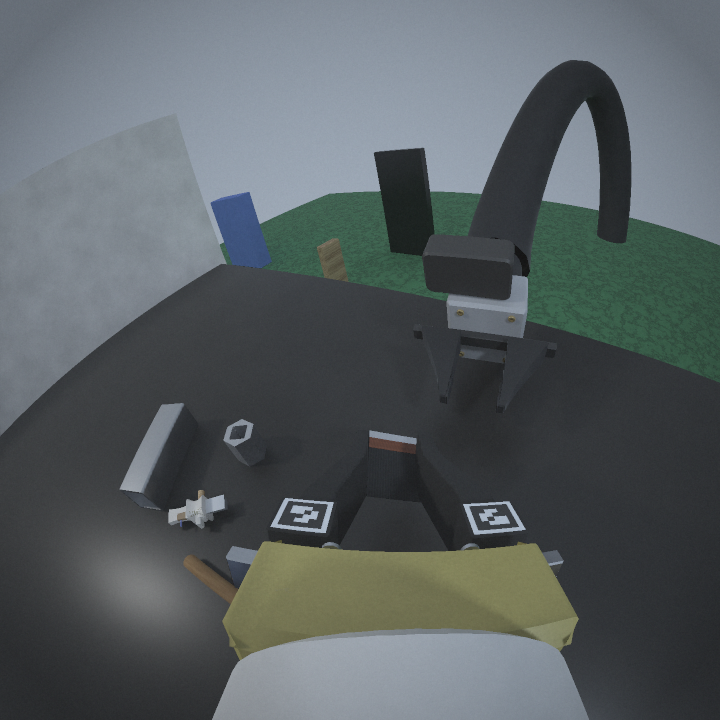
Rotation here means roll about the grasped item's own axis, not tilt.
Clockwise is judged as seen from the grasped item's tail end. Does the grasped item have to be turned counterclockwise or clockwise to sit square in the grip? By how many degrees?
counterclockwise, 15 degrees
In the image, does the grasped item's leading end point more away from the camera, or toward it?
away
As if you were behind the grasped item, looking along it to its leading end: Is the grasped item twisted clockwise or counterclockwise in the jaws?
clockwise
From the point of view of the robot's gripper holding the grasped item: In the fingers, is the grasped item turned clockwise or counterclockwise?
clockwise
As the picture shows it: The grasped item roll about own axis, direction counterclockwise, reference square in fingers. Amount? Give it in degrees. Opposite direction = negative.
-15
